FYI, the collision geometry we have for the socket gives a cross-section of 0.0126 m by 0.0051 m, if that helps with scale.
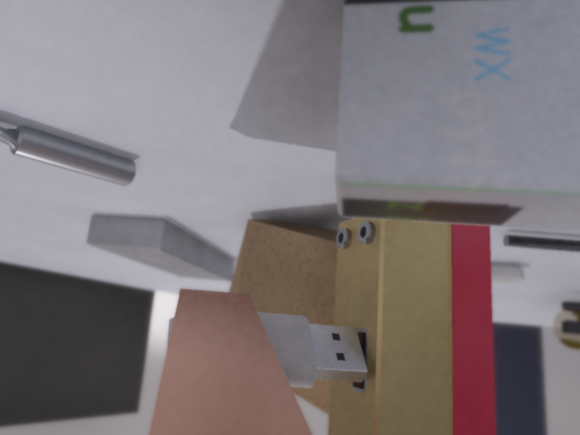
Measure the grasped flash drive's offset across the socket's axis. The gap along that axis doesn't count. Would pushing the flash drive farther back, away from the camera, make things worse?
No
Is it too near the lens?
Yes
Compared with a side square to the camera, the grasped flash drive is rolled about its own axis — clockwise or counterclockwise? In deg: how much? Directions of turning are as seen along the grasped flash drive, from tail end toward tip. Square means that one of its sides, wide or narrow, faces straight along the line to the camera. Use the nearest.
35° counterclockwise
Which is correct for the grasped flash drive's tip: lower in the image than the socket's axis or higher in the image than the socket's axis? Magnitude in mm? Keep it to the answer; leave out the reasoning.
1.2 mm higher
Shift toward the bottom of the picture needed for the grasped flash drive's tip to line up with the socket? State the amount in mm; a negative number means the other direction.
1.2
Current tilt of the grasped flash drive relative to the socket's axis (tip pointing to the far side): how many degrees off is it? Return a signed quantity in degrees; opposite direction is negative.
-9
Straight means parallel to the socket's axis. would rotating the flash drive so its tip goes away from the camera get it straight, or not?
yes
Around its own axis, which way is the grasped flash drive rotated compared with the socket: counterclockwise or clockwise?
Counterclockwise
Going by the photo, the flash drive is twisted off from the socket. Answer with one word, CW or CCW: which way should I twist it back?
CW
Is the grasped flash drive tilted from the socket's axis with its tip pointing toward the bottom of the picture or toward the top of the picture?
Up
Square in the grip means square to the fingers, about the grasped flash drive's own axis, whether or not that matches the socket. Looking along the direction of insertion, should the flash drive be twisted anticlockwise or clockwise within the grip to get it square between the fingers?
anticlockwise
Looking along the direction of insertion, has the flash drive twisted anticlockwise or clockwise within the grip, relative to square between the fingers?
clockwise
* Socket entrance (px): [359, 359]
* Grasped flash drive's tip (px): [359, 354]
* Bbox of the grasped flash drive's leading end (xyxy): [351, 326, 368, 383]
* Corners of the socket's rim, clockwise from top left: [355, 331], [366, 332], [364, 389], [352, 386]
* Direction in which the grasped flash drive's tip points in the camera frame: [0.99, 0.10, 0.10]
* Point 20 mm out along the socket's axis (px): [280, 350]
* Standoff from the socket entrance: 0.8 mm
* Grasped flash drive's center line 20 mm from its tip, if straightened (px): [279, 344]
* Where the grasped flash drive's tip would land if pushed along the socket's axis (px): [362, 354]
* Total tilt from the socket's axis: 9°
